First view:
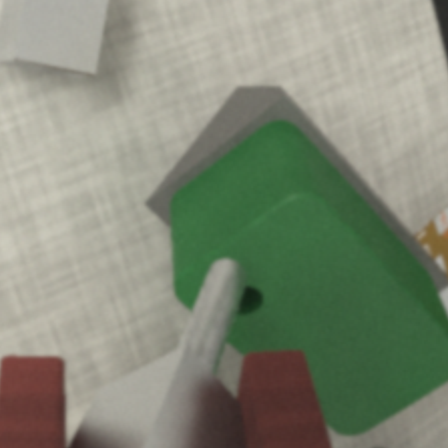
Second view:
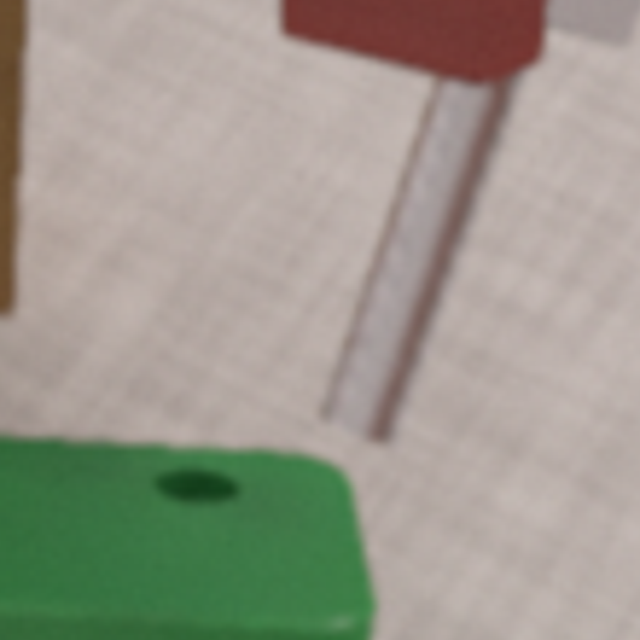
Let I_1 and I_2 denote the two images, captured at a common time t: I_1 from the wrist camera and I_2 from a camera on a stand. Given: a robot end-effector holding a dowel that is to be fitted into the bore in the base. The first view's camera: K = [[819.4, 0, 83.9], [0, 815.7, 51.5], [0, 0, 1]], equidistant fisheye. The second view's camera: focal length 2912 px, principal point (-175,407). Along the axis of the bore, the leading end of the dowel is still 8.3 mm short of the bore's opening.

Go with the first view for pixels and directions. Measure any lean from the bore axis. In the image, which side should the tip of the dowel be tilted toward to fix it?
Left
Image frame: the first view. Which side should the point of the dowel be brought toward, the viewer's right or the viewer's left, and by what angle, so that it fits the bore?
The viewer's left, 15°
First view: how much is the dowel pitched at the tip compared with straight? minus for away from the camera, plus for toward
-8°
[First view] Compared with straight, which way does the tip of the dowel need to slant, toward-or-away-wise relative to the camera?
Toward the camera
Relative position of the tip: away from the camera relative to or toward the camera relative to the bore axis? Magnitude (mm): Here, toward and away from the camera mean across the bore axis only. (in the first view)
toward, 14 mm
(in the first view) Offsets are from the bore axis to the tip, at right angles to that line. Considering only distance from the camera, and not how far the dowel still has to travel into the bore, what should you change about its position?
Move it farther from the camera
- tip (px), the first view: (227,275)
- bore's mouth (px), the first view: (244,300)
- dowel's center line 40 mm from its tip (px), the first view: (173,419)
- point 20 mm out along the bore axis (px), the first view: (254,369)
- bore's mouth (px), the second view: (196,486)
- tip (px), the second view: (359,429)
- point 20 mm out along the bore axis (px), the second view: (213,270)
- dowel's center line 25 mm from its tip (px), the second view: (457,146)
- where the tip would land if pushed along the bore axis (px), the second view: (350,518)
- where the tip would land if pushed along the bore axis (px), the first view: (224,249)
